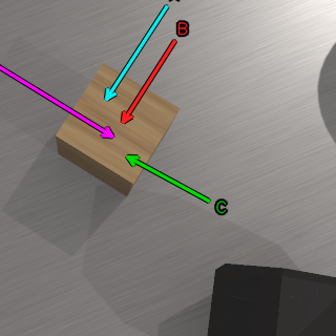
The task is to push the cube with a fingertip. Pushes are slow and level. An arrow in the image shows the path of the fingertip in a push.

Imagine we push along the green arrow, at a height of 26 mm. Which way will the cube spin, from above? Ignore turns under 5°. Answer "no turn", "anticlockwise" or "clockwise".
clockwise
